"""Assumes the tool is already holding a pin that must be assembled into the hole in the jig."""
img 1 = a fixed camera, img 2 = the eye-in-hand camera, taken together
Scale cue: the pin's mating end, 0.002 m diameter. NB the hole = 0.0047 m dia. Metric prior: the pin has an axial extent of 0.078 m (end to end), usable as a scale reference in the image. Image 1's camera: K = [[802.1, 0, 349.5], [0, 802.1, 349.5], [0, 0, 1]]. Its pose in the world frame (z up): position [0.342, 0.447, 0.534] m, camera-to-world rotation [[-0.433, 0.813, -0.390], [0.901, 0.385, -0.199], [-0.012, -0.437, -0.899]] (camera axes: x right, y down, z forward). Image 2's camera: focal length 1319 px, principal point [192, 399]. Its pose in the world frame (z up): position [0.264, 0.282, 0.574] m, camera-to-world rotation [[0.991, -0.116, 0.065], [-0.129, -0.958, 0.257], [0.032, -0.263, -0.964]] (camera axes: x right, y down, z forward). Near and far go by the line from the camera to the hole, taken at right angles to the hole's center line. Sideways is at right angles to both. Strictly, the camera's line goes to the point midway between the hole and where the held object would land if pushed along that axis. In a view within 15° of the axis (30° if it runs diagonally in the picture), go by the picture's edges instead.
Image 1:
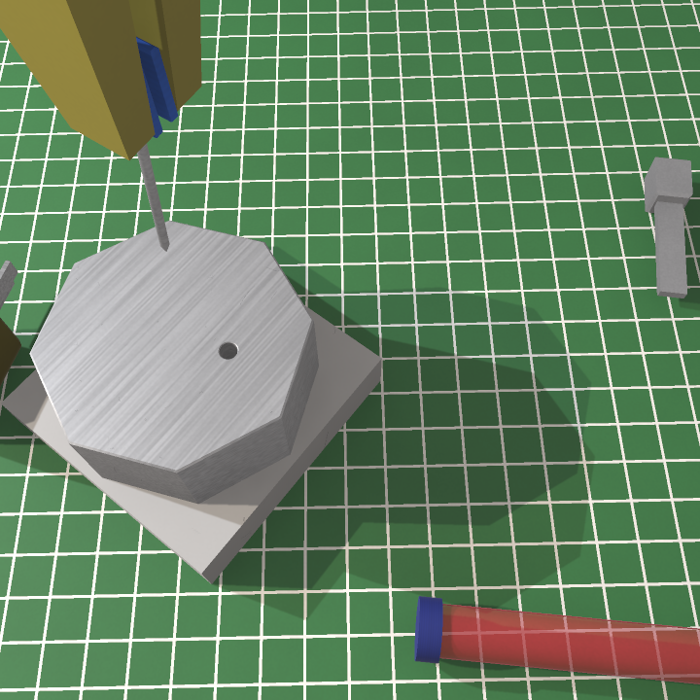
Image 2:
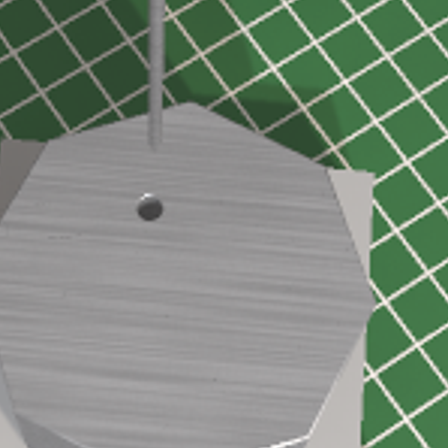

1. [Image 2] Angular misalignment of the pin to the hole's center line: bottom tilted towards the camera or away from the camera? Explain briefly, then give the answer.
If it were straight, the pin would be seen about 26° from end-on
It's seen about 33° from end-on
Its tail end leans 33 - 26 = 7° away from the camera, so its bottom points towards the camera
Final answer: Towards
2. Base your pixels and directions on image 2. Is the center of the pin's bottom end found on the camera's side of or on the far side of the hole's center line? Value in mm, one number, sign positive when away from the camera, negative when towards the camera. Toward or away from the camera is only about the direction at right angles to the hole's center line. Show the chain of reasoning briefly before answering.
Image 2: bottom at [154, 152], hole at [149, 207]
Image 1: bottom at [166, 250], hole at [228, 350]
Let g be the gap along the axis, d the offset away from image 2's camera, and s the offset to the right in image 2
s ≈ 0.7 mm
In image 2 it looks 8.3 mm out along the axis: 0.4 g + 0.92 d = 8.3
In image 1 it looks 24.2 mm out along the axis: 0.46 g - 0.71 d - 0.53 s = 24.2
Solving: g = 40.3 mm, d = -8.5 mm
Final answer: -8.5
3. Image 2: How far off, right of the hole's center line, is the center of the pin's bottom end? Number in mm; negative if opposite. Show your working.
Bottom at [154, 152], hole at [149, 207]
Gap along the axis ≈ 40.4 mm
Pushed straight in, it lands at [153, 251]
Its miss has a component of 4.1 px right
Scale that way ≈ 5.5 px/mm
Offset = 4.1 / 5.5 = 0.7 mm
Final answer: 0.7
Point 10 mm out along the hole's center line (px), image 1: [222, 332]
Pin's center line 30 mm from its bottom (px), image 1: [147, 169]
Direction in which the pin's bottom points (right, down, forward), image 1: [-0.10, 0.37, 0.93]
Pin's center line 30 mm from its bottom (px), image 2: [156, 22]
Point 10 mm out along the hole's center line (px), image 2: [149, 184]
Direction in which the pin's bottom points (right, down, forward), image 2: [-0.04, 0.39, 0.92]
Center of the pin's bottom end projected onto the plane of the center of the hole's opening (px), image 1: [200, 336]
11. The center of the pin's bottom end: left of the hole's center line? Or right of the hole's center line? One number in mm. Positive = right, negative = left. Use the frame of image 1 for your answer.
-5.4
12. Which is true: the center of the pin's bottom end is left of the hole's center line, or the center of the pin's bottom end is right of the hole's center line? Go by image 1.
Left
